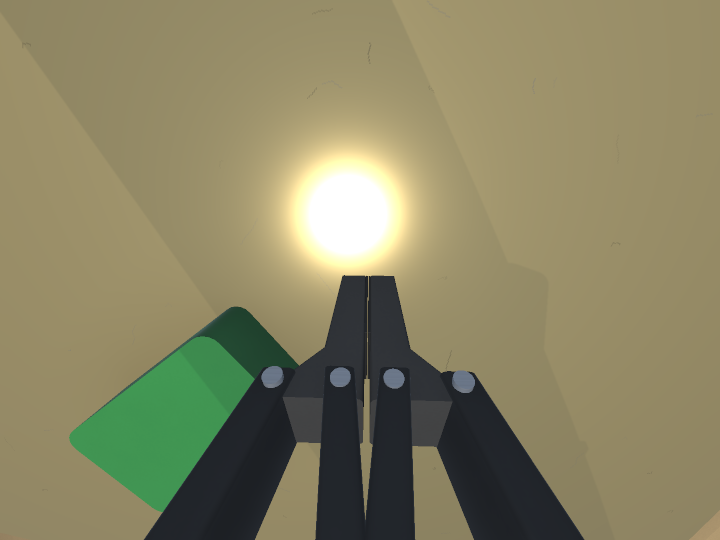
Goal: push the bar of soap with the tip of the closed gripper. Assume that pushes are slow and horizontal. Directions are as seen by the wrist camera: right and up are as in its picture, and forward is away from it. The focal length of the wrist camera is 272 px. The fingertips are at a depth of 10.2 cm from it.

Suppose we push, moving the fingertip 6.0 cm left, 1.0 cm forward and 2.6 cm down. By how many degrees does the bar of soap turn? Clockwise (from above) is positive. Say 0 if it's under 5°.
-10

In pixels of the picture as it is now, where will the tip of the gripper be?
[221, 358]

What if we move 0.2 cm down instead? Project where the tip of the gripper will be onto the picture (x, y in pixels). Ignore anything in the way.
[368, 304]

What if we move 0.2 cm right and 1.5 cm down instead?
[372, 337]

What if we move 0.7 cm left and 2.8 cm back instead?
[343, 309]

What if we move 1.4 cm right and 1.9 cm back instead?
[414, 305]
